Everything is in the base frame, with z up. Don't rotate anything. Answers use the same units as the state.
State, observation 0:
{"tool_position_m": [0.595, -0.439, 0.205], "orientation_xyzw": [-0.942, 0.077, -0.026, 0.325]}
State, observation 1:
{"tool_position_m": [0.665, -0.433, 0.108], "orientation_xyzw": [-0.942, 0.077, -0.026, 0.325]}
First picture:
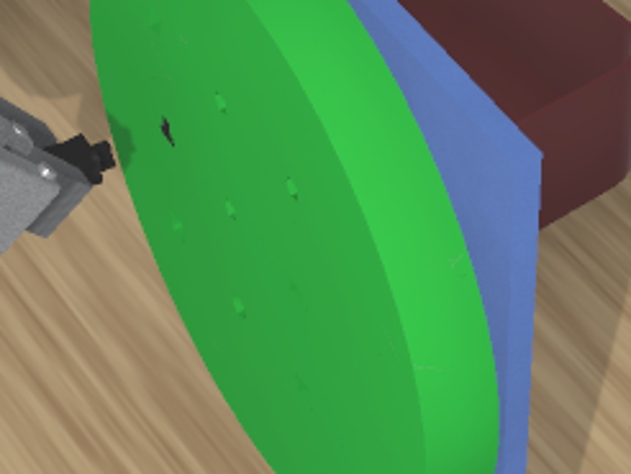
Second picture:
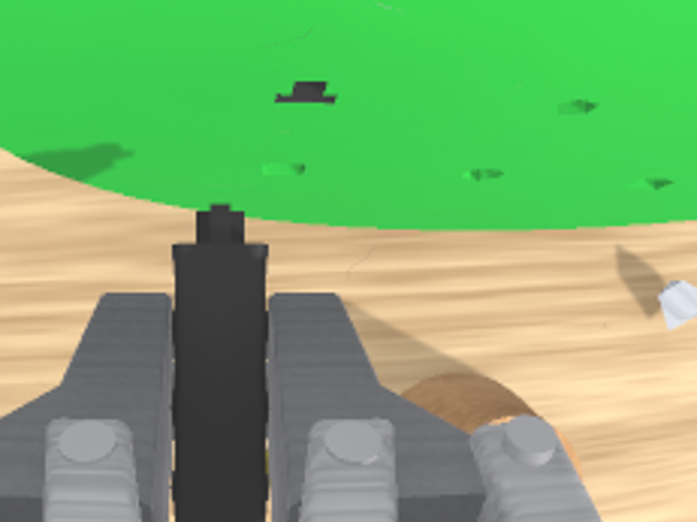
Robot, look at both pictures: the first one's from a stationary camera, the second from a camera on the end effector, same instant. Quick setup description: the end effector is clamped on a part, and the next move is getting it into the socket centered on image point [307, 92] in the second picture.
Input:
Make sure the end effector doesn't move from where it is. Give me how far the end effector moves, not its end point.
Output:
[0.000, 0.000, 0.000]
